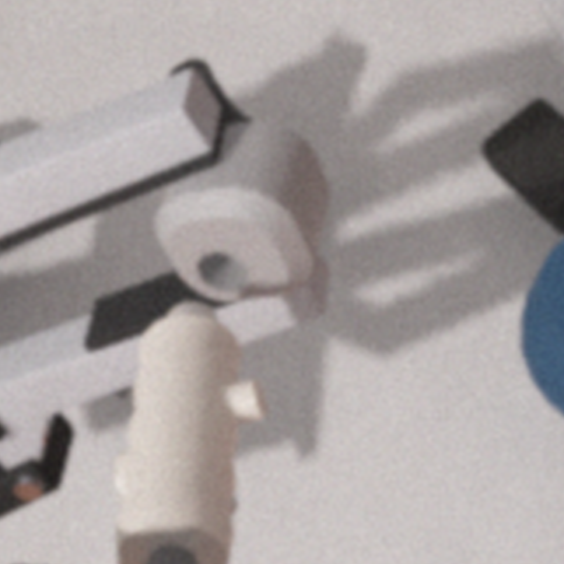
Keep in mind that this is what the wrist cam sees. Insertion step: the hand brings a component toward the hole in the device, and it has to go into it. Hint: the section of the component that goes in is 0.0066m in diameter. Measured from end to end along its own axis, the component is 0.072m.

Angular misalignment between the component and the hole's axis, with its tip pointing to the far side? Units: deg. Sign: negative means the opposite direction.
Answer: 10
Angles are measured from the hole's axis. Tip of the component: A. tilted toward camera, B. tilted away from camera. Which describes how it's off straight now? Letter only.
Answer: B
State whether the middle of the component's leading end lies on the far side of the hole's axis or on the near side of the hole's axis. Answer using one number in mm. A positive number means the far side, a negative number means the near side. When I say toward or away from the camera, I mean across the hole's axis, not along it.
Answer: -0.9
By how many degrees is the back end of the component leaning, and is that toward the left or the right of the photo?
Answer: 10°, toward the right.
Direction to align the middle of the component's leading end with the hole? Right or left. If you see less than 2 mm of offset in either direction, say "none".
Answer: none
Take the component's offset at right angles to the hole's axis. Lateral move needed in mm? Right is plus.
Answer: 1.4 mm
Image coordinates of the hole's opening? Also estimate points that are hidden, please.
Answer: (222, 272)
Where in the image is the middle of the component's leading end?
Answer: (193, 321)
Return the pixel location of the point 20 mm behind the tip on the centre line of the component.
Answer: (182, 443)
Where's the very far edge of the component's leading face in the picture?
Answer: (187, 340)
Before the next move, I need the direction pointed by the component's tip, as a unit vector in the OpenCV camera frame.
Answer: [0.02, -0.60, 0.80]
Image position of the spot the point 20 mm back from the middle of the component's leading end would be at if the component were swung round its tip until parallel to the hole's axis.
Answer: (145, 453)
